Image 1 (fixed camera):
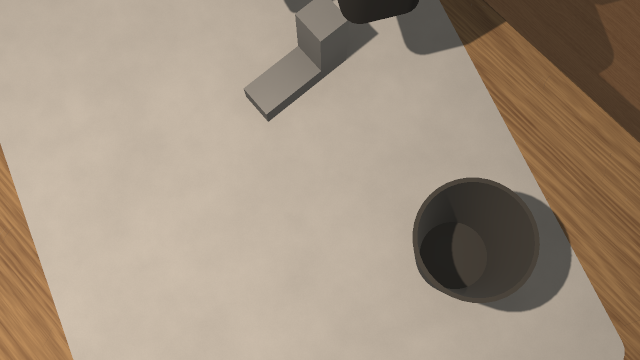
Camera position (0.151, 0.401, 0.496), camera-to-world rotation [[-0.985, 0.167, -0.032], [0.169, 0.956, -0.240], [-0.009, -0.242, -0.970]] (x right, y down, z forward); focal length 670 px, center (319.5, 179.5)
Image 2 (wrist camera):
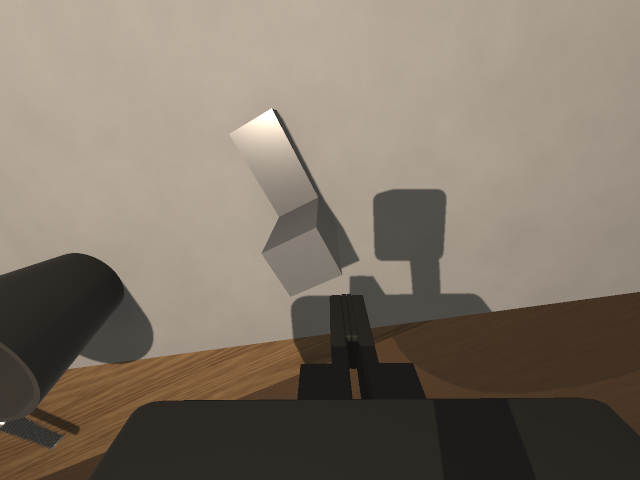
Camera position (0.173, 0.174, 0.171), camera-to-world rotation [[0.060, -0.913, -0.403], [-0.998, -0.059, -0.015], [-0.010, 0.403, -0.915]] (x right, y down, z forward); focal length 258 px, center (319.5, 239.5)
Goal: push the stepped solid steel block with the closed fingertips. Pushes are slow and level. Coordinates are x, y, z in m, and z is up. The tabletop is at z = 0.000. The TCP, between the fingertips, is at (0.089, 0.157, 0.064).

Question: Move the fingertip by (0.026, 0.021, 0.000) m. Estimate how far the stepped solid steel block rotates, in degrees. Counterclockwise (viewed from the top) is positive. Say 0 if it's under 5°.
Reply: 0
